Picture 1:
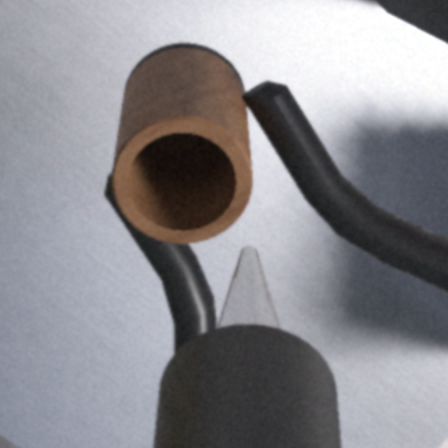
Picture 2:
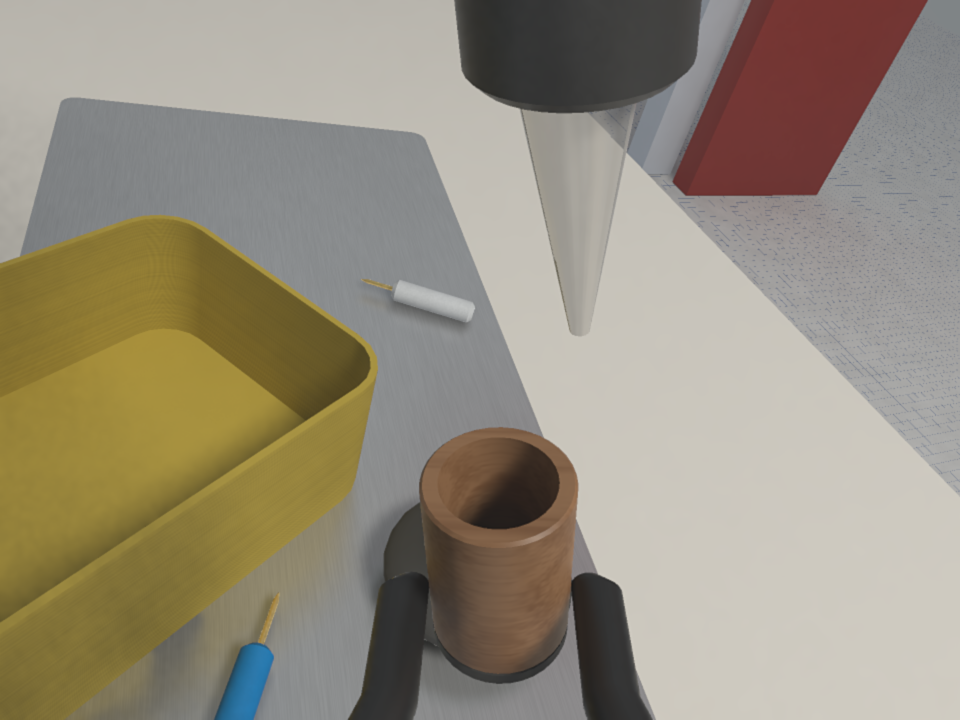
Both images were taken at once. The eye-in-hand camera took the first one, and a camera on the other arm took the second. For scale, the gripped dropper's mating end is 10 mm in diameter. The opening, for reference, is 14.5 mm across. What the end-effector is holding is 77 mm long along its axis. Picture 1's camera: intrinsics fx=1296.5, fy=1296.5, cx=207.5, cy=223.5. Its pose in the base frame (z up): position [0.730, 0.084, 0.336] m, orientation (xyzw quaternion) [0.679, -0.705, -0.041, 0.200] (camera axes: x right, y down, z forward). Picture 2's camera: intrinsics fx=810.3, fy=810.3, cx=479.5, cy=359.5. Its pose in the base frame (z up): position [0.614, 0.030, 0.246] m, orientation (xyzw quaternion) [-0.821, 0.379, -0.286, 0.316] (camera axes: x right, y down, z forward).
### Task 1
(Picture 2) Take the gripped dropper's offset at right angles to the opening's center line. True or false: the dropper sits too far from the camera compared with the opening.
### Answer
False

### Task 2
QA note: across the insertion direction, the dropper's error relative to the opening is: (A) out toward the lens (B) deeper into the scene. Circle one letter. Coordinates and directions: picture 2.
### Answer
A

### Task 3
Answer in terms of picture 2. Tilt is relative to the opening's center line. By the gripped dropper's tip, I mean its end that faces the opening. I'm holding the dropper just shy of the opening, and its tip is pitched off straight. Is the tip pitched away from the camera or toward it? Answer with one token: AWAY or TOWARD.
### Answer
AWAY

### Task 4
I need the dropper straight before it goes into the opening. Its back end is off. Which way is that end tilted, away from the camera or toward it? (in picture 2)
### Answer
Toward the camera.

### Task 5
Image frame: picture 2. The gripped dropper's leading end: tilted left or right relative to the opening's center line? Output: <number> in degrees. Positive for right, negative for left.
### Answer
4

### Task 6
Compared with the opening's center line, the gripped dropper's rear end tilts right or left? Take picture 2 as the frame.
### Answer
left
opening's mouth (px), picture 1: [182, 182]
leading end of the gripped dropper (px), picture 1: [249, 252]
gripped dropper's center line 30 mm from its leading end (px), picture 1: [247, 417]
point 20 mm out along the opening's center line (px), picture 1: [179, 253]
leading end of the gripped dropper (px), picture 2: [579, 329]
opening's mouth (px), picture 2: [498, 480]
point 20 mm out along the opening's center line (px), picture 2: [496, 349]
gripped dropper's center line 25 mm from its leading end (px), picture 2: [577, 78]
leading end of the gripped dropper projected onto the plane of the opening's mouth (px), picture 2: [568, 495]
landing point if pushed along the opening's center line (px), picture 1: [243, 166]

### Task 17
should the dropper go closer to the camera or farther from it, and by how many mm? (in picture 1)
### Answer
farther from the camera, 2.2 mm

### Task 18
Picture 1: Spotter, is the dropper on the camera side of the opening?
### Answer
Yes
